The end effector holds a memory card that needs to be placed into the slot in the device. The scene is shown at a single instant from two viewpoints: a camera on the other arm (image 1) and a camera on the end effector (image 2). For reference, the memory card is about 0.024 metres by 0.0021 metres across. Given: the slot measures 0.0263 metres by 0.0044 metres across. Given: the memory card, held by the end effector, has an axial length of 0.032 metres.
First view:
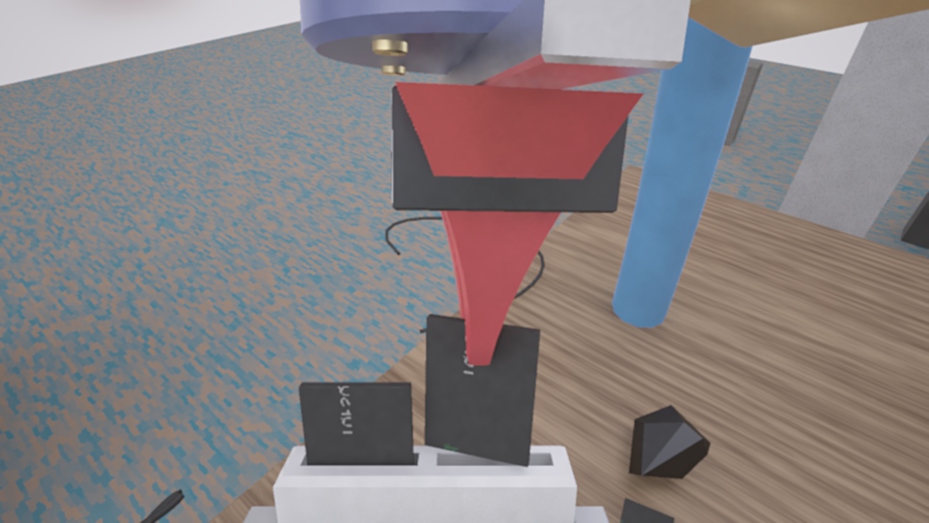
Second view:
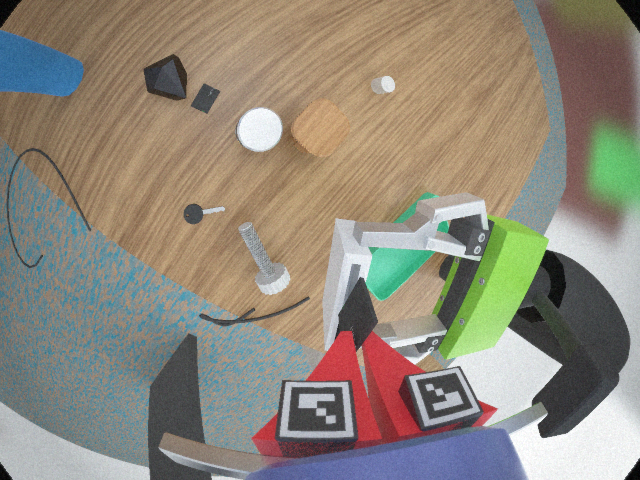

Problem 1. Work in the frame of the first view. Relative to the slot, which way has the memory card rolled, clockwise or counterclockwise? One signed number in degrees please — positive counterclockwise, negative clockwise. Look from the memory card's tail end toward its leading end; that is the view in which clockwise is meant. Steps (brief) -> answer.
Across its leading end, its midline runs from (425, 443) to (528, 465)
Matched to the slot, that would run from (422, 452) to (528, 455)
So it's rolled about 16° clockwise
Answer: -16
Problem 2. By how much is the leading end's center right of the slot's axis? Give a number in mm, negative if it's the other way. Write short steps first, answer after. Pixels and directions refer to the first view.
Leading end at (475, 453), slot at (494, 459)
Gap along the axis ≈ 1.6 mm
Pushed straight in, it lands at (475, 460)
Its miss has a component of 18.5 px left
Scale that way ≈ 4.41 px/mm
Offset = 18.5 / 4.41 = 4.2 mm
Answer: -4.2
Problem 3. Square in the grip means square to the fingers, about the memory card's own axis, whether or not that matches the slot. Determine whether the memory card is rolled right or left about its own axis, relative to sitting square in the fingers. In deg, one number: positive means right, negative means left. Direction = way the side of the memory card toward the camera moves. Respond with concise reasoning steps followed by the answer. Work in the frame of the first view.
Across its leading end, its midline runs from (425, 443) to (528, 465)
Square in the fingers, that would run from (422, 456) to (527, 451)
So it's rolled about 23° left
Answer: -23
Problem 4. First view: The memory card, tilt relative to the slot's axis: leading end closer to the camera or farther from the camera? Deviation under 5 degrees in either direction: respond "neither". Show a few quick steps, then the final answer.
Leading end at (475, 453)
20 mm back along its center line: (479, 374)
If it were straight, that would be at (476, 375)
The difference has a component of 0.8 px farther from the camera
At about 2.39 px/mm, that's 0.8 / 2.39 = 0.3 mm
Its tail end leans asin(0.3 / 20) = 1° that way, so its leading end points closer to the camera
Answer: neither
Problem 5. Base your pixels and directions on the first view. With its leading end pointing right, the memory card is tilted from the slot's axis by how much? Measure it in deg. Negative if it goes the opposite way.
-2
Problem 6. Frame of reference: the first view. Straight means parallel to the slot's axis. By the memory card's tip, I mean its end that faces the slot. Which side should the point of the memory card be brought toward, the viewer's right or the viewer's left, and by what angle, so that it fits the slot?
The viewer's right, 2°
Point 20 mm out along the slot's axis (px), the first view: (496, 381)
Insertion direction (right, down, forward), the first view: [0.00, 0.96, 0.29]
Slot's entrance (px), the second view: (351, 287)
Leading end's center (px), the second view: (350, 297)
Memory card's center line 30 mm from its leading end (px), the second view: (359, 340)
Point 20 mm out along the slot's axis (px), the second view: (357, 315)
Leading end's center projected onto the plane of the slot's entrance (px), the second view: (350, 295)
